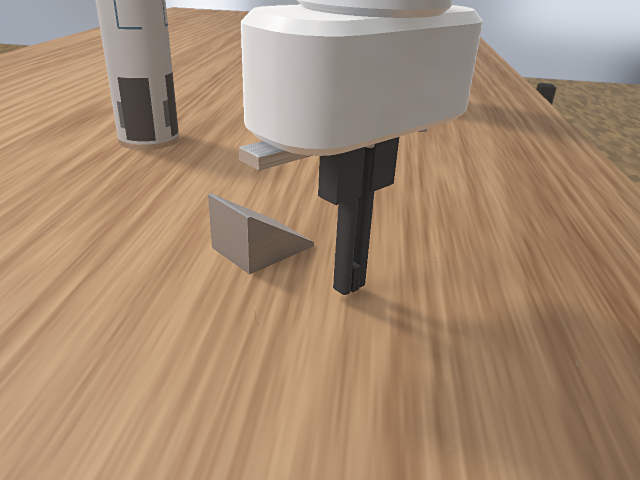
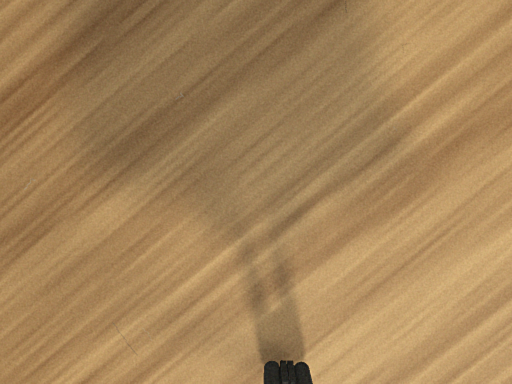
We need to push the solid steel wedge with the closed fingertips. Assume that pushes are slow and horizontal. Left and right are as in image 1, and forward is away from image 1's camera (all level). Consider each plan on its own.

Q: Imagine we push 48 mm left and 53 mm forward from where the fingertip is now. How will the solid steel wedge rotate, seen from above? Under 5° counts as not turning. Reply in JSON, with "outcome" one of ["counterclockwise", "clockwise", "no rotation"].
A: {"outcome": "counterclockwise"}

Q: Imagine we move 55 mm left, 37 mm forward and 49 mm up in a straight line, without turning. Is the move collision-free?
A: Yes

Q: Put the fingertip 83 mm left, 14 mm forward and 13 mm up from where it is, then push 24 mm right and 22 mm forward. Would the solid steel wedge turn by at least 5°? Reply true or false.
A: false

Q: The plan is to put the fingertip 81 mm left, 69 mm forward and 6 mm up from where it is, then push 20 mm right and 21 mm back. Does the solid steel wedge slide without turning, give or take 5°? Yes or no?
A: Yes

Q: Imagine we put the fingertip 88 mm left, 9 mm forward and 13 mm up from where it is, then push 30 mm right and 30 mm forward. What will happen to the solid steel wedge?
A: It slides along with almost no turn.

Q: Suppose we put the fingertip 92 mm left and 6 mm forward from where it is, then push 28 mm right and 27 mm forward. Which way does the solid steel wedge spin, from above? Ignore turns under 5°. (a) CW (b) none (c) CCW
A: b
